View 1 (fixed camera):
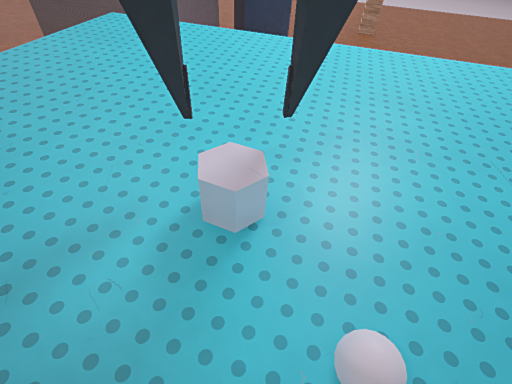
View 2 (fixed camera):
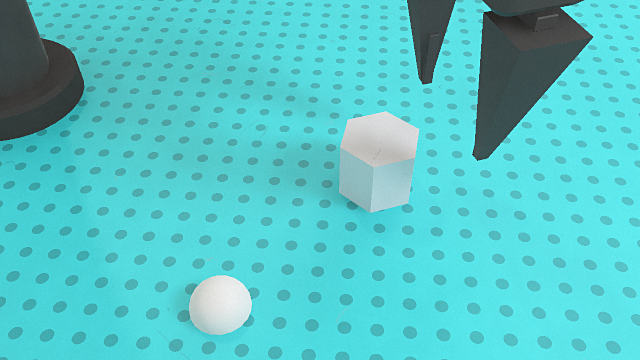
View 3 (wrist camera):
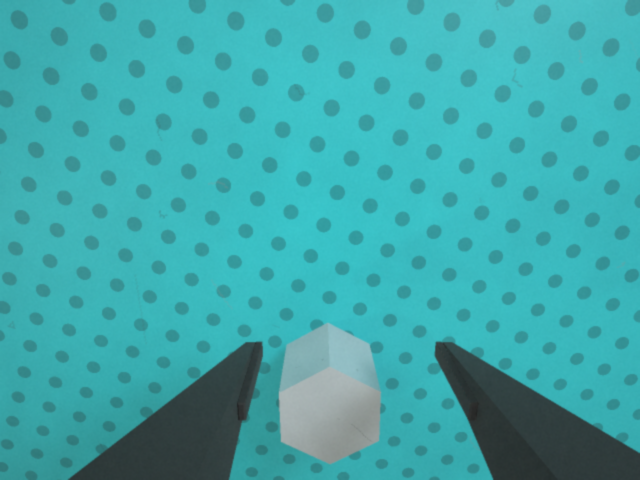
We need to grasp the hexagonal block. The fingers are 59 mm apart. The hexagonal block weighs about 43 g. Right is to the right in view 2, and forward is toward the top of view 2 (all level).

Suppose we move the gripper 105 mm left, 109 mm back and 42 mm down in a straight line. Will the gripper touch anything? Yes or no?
Yes
